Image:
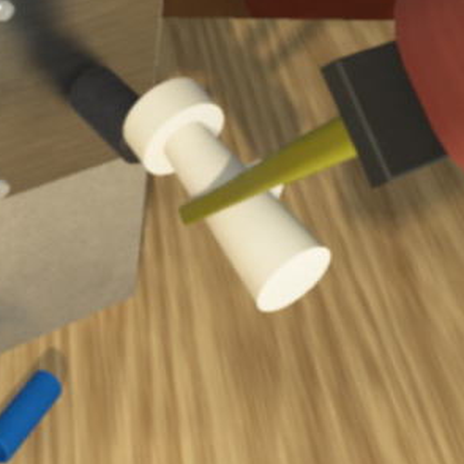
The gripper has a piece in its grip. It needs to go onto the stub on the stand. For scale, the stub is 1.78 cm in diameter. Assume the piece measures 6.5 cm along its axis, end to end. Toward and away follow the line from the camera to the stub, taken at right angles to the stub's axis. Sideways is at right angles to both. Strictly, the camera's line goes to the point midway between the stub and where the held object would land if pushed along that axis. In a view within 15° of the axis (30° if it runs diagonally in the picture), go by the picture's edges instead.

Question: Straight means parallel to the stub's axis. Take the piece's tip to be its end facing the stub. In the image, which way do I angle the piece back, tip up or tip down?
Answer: Tip down
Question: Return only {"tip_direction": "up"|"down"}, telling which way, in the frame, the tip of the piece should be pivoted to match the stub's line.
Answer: {"tip_direction": "down"}
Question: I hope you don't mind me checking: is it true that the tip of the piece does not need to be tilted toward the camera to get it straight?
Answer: Yes
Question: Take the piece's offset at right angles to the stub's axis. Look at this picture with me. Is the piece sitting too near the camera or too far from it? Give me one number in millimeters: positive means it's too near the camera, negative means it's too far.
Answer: +11 mm
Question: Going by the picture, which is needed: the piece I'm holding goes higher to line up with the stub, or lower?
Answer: lower
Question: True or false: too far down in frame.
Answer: False
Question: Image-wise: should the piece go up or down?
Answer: Down
